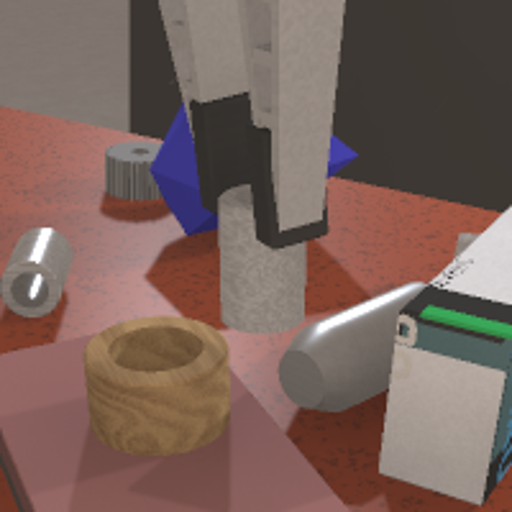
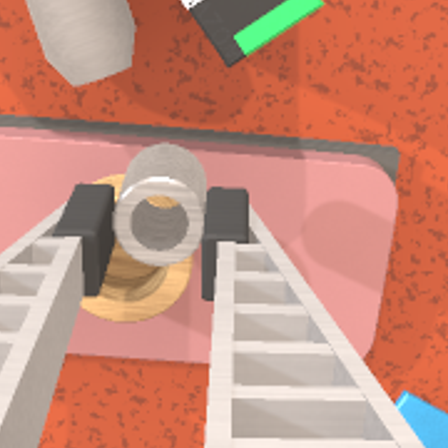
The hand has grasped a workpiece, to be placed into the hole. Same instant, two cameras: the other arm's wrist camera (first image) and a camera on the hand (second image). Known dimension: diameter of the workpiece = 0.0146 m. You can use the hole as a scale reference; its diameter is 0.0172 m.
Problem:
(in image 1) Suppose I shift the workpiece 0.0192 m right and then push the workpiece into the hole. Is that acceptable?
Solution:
No. That move goes the wrong way. Tilt the workpiece's tail end 2° toward the camera, pivoting on its tip. Move the workpiece 0.0192 m left. Then push it straight in.
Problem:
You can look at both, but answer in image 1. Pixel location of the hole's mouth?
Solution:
(155, 348)
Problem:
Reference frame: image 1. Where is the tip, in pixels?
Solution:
(262, 316)
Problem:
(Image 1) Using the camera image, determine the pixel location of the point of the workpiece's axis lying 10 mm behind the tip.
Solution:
(262, 263)
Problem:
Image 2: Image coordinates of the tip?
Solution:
(165, 183)
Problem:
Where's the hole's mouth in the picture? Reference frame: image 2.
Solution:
(124, 262)
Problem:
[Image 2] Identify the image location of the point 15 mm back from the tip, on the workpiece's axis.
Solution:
(161, 209)
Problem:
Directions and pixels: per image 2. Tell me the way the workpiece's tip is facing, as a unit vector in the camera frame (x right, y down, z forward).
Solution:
[-0.03, -0.33, 0.94]
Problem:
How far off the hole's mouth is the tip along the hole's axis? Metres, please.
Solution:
0.0055 m
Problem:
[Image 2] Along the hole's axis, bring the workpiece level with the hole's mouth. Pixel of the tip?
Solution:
(165, 174)
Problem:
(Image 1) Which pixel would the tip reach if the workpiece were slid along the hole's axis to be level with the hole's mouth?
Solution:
(263, 343)
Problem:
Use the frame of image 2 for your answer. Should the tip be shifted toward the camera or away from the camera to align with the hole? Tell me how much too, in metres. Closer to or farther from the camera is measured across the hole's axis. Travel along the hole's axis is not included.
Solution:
away, 0.0182 m
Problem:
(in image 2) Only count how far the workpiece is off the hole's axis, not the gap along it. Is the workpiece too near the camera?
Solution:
Yes
